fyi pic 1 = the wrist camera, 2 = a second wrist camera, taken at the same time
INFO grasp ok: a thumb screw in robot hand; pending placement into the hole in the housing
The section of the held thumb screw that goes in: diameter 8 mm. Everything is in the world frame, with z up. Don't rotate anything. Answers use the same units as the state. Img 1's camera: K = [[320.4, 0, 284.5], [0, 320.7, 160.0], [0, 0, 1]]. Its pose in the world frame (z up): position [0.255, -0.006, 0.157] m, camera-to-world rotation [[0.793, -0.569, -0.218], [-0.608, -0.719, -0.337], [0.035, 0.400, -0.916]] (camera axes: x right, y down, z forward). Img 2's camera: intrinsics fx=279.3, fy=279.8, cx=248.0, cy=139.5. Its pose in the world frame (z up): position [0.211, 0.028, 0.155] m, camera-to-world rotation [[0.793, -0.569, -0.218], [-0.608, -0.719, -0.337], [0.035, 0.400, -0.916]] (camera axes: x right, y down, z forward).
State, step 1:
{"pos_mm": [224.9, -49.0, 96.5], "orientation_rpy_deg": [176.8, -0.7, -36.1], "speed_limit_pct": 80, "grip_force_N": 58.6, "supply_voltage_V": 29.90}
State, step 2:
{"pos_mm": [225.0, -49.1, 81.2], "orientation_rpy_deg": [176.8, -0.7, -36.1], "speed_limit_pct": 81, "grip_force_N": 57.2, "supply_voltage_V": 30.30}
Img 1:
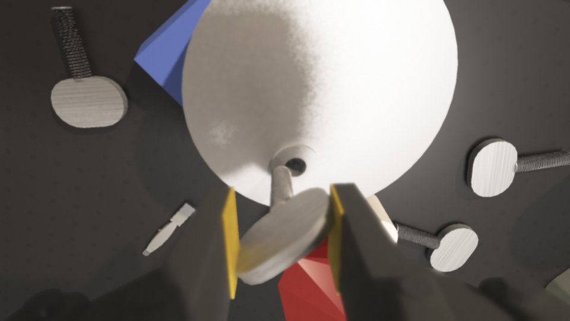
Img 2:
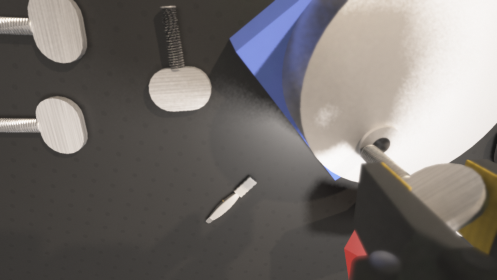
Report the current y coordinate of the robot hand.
-49.1
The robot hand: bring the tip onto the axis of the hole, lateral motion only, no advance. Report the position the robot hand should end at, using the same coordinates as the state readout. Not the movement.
[230.9, -50.9, 80.9]
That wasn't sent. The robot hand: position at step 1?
[224.9, -49.0, 96.5]
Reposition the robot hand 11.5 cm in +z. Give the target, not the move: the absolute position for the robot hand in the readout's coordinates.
[225.0, -49.1, 196.2]
